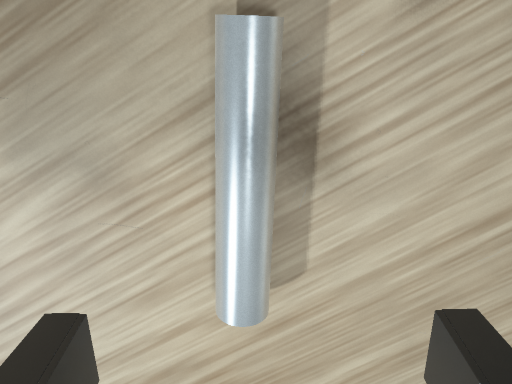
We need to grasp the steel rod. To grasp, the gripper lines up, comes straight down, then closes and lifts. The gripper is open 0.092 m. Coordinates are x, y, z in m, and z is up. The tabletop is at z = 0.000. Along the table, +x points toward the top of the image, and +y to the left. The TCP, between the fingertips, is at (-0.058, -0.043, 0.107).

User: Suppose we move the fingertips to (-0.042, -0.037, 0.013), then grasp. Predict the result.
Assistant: It's held firmly, and lifts cleanly.
